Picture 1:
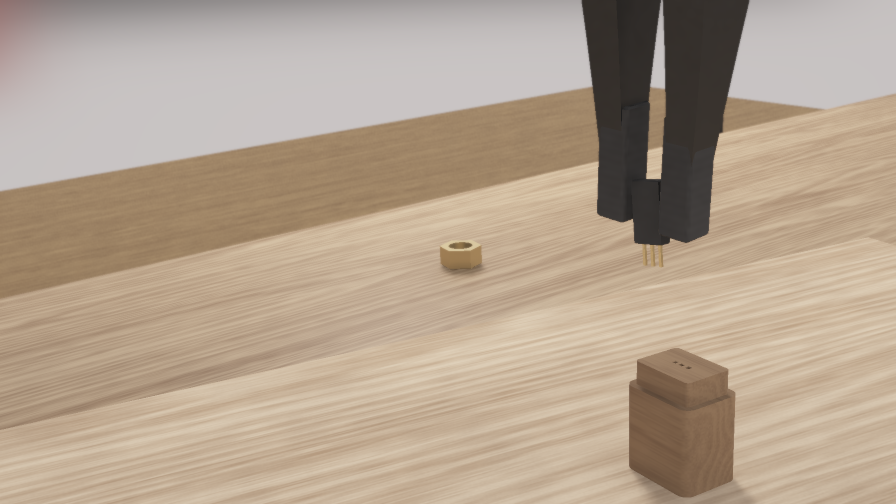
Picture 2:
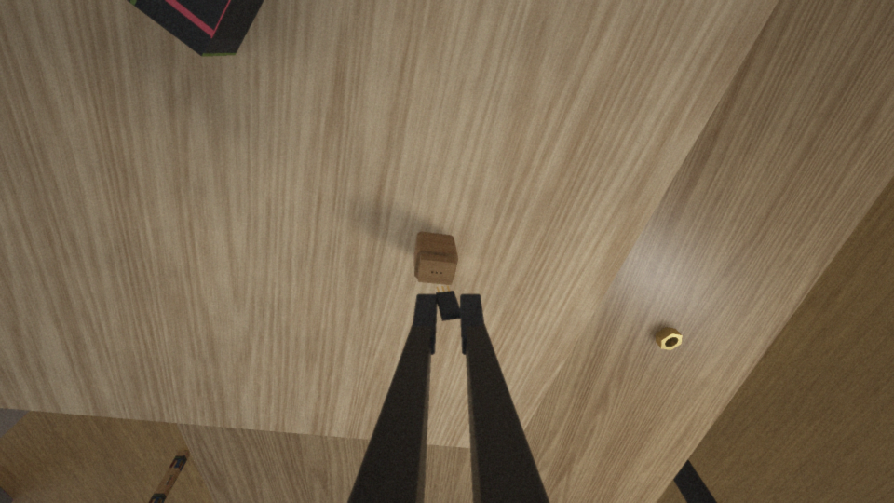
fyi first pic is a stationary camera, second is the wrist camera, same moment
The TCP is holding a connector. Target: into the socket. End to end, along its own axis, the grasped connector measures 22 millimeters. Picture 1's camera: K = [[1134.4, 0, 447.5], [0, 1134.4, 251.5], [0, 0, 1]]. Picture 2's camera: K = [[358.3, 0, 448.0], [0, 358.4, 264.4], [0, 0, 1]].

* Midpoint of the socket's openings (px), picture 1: (681, 364)
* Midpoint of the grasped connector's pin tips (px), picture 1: (653, 266)
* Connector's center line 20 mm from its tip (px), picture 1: (649, 188)
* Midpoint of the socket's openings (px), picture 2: (436, 272)
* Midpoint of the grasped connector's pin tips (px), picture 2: (442, 286)
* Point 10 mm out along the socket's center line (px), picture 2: (437, 282)
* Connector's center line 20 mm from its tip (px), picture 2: (450, 313)
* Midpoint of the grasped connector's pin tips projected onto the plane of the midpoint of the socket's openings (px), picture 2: (438, 255)
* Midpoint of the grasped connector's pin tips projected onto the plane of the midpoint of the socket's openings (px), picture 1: (652, 375)
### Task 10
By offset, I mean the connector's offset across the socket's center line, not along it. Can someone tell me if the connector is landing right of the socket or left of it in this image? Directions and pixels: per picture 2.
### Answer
It's landing right of it.
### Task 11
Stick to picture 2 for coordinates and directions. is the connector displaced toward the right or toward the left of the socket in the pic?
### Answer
toward the right
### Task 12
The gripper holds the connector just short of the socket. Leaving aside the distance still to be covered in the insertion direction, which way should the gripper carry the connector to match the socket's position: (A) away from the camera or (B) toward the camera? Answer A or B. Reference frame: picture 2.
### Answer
A
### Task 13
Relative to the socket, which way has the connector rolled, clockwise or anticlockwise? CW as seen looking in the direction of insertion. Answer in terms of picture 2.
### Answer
Anticlockwise
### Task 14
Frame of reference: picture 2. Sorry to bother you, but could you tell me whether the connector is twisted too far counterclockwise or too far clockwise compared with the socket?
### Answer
Counterclockwise
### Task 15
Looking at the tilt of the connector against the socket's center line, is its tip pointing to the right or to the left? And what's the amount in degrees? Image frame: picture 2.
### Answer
Left, 7°
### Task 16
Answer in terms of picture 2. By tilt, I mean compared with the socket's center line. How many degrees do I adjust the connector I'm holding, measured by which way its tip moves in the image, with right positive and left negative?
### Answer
7°
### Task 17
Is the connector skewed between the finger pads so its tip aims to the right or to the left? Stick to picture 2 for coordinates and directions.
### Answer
Left
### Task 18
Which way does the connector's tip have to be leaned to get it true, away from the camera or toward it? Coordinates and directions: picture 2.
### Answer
Away
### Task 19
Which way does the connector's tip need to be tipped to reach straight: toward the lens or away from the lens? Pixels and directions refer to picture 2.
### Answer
Away from the lens, by 4°.
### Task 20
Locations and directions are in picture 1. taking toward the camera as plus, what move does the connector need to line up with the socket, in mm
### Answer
-8 mm
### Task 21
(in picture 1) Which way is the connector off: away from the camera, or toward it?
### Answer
toward
